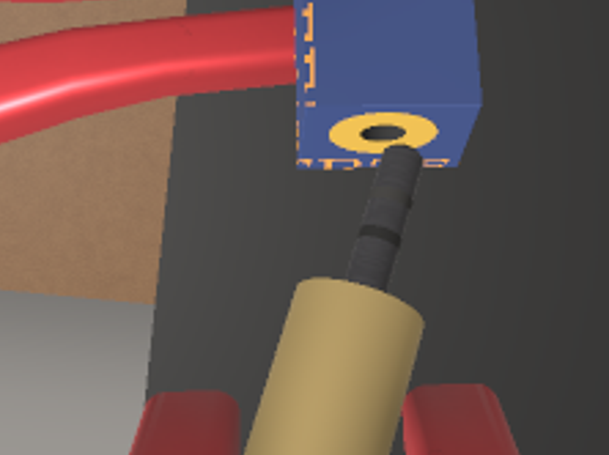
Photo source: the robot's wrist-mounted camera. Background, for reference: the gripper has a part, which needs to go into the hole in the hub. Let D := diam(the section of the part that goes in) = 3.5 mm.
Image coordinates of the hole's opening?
(383, 133)
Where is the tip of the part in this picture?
(405, 150)
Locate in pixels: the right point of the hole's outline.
(406, 132)
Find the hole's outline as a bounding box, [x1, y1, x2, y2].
[359, 124, 406, 141]
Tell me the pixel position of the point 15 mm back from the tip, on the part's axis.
(356, 319)
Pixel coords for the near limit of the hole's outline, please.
(382, 124)
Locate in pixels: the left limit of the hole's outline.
(359, 134)
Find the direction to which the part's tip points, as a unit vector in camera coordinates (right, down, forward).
[0.29, -0.84, 0.46]
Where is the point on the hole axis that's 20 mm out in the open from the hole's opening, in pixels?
(394, 355)
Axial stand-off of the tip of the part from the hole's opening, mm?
5.1 mm
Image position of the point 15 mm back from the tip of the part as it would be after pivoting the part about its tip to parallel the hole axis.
(415, 330)
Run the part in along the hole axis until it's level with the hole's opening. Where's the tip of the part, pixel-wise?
(402, 94)
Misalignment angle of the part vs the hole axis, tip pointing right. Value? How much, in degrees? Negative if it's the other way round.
18
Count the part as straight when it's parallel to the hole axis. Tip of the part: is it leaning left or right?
Right.
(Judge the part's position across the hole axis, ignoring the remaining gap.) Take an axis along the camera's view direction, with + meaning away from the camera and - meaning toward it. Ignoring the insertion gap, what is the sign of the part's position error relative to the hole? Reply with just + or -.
-
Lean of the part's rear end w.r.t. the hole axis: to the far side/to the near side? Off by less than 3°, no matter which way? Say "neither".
Near side
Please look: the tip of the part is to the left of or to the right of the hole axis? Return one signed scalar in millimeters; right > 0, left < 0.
1.8
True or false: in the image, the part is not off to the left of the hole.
True
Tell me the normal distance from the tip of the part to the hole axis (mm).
8.9
